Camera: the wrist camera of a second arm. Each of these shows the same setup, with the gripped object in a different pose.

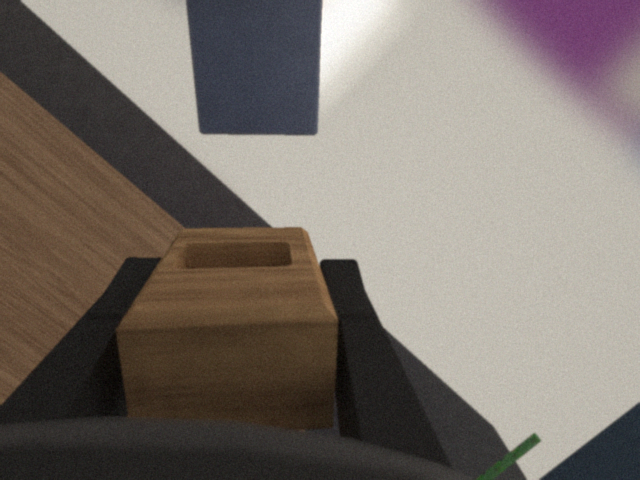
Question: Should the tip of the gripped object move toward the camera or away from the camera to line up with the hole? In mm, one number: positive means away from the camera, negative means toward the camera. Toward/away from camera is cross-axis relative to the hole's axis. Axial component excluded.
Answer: 1.2
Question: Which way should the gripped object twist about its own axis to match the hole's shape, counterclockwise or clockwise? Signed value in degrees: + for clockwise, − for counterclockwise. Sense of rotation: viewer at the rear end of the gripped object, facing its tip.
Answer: -0.3
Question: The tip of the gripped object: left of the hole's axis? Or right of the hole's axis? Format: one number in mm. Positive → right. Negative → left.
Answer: 4.9
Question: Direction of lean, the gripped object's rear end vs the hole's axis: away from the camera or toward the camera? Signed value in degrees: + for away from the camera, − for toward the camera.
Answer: -11.2
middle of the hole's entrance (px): (235, 254)

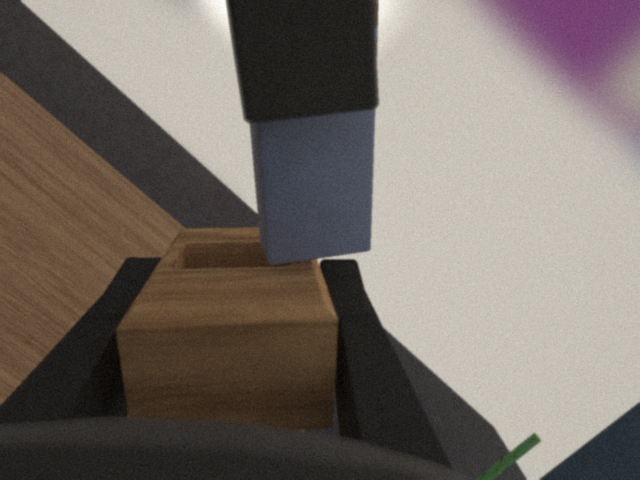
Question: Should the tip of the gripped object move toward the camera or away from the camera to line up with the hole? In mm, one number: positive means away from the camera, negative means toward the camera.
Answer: 1.7
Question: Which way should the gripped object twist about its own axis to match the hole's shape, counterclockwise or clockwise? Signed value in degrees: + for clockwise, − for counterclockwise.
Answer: 8.1
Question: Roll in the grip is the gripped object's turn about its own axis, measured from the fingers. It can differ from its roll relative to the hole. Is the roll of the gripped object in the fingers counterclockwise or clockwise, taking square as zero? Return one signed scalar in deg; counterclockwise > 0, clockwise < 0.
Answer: 7.9
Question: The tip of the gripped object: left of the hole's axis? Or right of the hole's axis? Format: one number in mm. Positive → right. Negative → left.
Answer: 14.3
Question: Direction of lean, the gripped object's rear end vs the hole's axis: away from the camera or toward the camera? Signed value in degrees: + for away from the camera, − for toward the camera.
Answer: -6.0
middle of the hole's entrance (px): (235, 254)

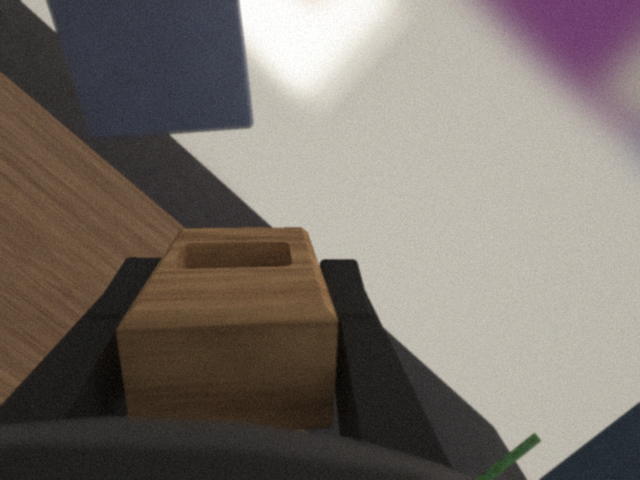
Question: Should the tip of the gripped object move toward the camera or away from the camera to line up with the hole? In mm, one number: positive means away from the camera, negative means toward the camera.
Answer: 16.3
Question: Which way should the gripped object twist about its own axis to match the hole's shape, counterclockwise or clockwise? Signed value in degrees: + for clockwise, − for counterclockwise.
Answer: 2.1
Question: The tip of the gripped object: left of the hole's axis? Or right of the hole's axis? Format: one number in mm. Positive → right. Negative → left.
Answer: -6.9
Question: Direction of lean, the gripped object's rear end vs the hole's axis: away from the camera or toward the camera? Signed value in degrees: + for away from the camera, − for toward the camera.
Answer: -12.6
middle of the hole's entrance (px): (235, 254)

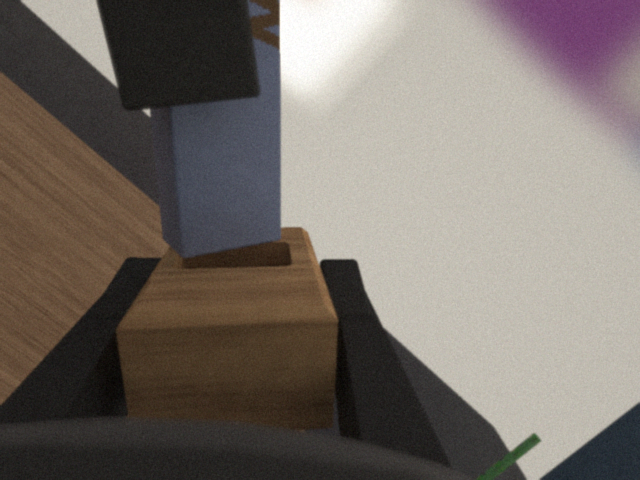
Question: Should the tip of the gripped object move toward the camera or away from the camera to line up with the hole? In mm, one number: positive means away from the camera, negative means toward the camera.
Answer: 0.3
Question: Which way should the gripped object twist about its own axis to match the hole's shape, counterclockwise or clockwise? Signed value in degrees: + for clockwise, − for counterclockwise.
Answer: 27.8
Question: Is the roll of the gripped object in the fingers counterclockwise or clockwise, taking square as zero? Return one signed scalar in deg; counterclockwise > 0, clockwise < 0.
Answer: 27.8
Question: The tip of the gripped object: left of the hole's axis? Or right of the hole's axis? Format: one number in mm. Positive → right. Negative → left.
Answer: -2.1
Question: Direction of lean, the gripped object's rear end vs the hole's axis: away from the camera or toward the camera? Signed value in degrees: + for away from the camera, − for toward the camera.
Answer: -0.8
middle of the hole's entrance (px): (235, 254)

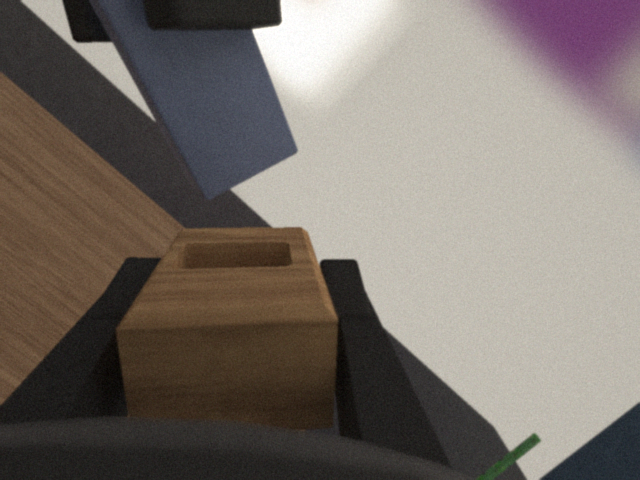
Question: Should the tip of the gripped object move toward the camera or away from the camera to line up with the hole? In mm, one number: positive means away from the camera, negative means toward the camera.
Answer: -2.7
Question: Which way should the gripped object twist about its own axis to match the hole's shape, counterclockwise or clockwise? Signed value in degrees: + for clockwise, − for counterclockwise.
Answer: 20.9
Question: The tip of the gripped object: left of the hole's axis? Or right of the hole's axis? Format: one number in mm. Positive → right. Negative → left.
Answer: 2.2
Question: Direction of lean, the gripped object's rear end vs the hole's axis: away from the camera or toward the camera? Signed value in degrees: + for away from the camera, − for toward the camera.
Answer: -10.3
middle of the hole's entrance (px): (235, 254)

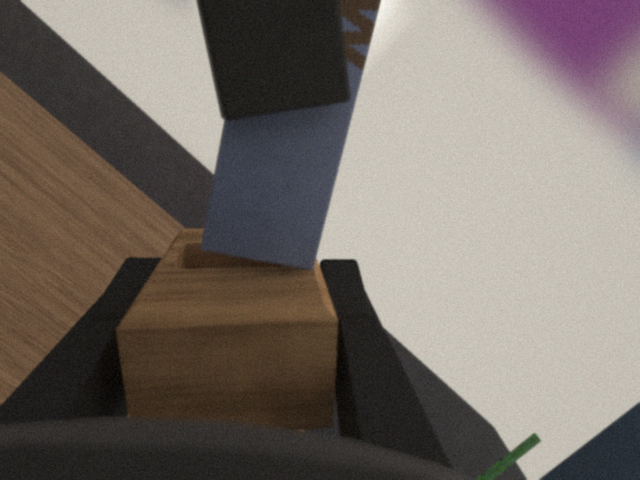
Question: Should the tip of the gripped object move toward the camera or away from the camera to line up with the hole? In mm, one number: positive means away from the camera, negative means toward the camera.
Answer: 5.6
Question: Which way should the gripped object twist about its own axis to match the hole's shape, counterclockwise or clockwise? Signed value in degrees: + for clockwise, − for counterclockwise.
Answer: 1.8
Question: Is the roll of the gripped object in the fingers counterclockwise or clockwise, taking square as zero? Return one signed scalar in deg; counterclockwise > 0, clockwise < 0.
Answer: -0.1
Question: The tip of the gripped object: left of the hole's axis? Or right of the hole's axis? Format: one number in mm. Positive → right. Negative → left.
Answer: 3.9
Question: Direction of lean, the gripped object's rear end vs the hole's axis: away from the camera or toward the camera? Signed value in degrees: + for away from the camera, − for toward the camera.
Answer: 2.8
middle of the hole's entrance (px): (235, 254)

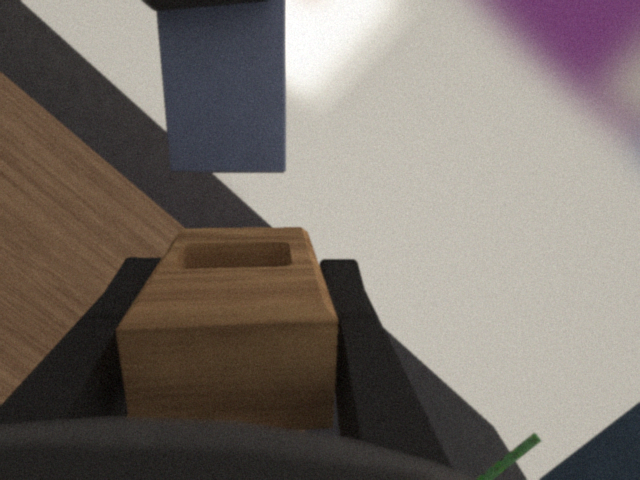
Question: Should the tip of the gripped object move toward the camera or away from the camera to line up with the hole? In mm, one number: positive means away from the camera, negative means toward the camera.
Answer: 0.0
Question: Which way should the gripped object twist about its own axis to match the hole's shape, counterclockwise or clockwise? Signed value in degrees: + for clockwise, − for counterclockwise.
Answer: 0.0
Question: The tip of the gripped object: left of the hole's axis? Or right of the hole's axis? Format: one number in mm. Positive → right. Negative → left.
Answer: 0.0
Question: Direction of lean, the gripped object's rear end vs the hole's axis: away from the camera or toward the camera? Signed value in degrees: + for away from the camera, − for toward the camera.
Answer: 0.0
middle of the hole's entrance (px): (235, 254)

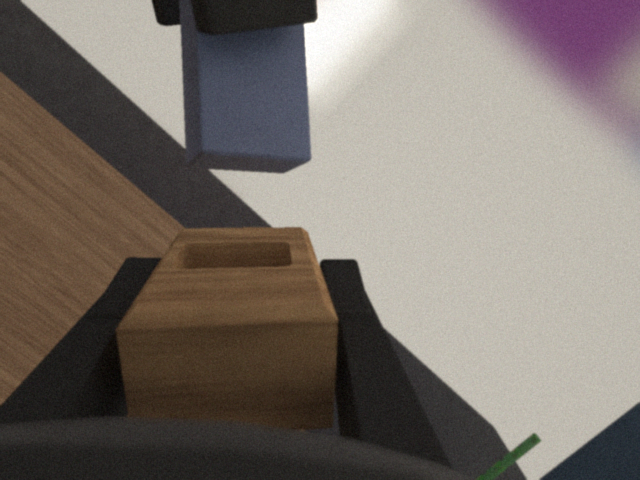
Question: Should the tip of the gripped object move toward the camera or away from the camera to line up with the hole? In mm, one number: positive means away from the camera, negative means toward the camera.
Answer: 2.8
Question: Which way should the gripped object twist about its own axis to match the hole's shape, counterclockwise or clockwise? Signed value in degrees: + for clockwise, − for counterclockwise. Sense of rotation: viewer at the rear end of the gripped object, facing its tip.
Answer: 22.6
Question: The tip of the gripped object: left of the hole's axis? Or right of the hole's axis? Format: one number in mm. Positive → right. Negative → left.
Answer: 2.9
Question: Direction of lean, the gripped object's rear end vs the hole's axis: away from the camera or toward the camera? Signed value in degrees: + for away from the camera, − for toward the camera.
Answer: 20.9
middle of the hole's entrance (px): (235, 254)
